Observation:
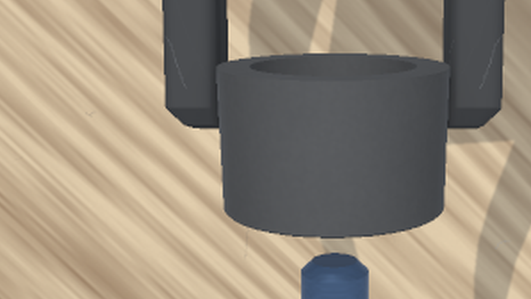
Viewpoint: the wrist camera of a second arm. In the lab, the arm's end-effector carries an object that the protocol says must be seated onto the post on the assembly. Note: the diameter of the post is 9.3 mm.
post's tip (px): (334, 260)
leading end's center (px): (334, 206)
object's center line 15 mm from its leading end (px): (333, 91)
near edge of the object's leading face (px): (334, 239)
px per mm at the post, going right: 7.3
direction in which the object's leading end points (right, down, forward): [0.00, 0.93, 0.38]
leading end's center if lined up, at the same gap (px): (334, 206)
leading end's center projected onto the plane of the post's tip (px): (334, 260)
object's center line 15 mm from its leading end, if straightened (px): (333, 91)
